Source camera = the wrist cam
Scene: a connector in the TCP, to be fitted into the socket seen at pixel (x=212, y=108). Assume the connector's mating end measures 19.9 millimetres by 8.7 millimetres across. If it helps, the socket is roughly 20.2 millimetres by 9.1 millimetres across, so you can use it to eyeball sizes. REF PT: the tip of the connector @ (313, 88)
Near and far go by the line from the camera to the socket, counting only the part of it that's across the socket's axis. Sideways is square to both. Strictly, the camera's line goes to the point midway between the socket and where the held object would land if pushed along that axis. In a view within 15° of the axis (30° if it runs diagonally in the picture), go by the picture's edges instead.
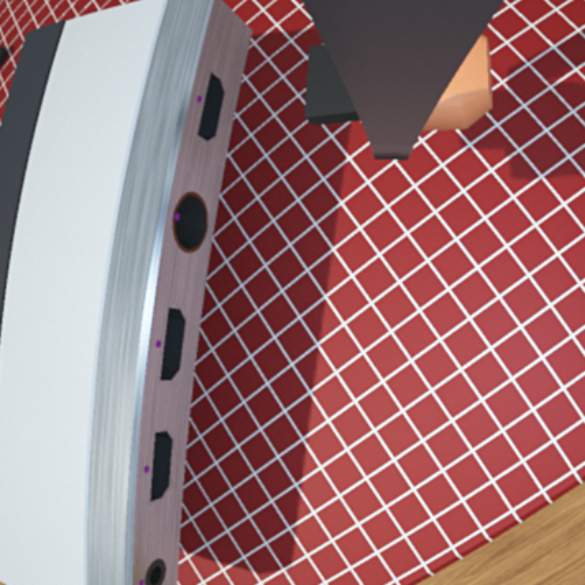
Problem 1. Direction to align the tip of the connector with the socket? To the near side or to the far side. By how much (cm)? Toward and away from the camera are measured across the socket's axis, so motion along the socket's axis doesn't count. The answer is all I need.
1.3 cm to the far side
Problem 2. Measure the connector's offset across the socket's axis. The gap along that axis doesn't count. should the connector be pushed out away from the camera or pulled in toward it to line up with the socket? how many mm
pushed out away from the camera, 13 mm
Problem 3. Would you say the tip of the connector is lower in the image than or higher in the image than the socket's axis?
Higher
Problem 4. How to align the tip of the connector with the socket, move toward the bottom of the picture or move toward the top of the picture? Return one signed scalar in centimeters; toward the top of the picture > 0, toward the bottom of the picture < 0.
-0.4
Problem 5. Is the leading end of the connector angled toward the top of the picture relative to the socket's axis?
No
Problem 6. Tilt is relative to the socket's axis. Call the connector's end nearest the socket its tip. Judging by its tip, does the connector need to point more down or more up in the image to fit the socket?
up
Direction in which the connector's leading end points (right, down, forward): [-0.95, -0.04, 0.31]
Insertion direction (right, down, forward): [-0.94, -0.15, 0.30]
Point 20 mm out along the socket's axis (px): (272, 104)
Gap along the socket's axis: 3.8 cm
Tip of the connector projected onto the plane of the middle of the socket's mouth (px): (185, 97)
